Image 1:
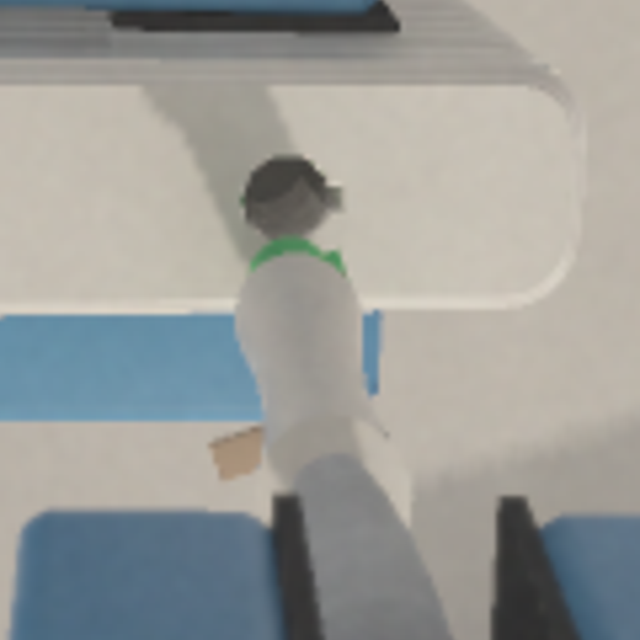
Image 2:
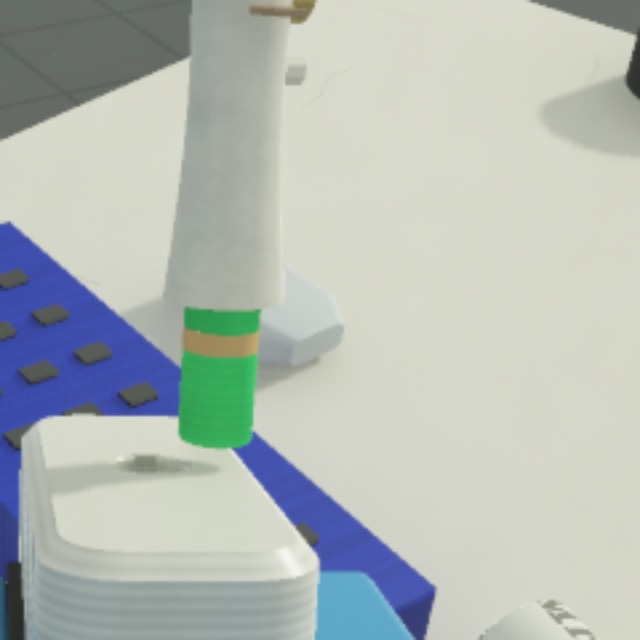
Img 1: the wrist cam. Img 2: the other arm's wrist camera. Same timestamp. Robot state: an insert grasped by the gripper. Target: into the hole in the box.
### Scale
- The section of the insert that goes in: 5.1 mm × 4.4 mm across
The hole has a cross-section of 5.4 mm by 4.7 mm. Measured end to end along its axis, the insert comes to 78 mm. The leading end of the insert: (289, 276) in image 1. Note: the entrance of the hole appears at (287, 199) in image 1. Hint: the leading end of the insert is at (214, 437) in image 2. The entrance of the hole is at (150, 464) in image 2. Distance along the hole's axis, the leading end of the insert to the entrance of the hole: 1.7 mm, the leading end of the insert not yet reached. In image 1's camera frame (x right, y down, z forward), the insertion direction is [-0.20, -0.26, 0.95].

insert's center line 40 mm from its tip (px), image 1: (345, 546)
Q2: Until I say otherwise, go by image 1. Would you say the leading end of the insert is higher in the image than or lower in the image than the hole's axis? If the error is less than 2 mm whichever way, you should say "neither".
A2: lower
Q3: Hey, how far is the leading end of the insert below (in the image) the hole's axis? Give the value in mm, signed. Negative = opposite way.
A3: 3.8
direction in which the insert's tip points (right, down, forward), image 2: [-0.04, 0.96, 0.28]
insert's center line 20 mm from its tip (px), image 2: (236, 97)
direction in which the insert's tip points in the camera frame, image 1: [-0.09, -0.26, 0.96]
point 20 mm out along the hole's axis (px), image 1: (355, 303)
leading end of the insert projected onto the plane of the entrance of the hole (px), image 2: (213, 464)
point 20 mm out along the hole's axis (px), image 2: (162, 123)
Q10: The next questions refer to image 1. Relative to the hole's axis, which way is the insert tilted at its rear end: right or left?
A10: left
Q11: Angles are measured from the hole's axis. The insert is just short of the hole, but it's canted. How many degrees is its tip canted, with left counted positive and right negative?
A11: -6°
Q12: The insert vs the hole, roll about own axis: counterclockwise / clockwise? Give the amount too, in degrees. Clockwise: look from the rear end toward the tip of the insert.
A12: counterclockwise, 22°
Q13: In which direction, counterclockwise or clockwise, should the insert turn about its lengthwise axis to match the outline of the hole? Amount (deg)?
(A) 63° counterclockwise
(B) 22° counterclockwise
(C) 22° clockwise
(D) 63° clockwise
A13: C
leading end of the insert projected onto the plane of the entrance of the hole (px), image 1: (284, 267)
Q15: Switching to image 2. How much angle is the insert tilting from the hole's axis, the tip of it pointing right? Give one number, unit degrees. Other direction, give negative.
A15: -1
